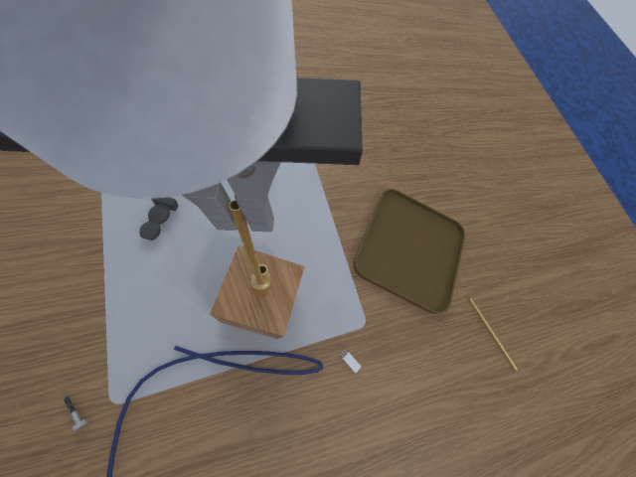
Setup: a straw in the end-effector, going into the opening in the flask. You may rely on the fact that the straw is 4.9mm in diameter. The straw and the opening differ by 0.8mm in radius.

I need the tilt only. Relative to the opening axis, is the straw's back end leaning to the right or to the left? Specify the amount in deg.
6 degrees left
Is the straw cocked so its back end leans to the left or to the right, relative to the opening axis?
Left
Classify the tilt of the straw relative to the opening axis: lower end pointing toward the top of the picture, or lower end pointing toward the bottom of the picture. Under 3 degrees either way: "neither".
neither
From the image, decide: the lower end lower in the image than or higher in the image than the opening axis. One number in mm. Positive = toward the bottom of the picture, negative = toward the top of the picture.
+10
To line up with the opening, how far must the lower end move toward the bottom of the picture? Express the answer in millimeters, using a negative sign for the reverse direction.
-10
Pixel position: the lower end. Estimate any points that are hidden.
(260, 281)
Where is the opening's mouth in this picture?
(262, 269)
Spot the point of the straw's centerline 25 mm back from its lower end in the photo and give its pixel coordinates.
(257, 272)
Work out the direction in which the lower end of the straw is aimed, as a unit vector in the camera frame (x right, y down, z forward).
[-0.11, 0.40, 0.91]
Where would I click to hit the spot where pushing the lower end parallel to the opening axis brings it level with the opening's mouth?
(260, 281)
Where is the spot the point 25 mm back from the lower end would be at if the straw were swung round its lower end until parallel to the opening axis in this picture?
(260, 273)
